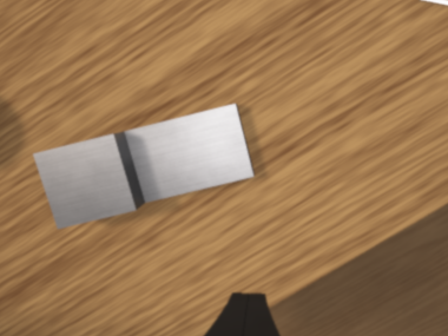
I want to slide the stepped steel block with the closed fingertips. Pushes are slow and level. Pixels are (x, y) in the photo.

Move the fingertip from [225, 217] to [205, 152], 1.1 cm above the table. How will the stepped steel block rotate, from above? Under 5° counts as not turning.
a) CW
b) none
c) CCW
c
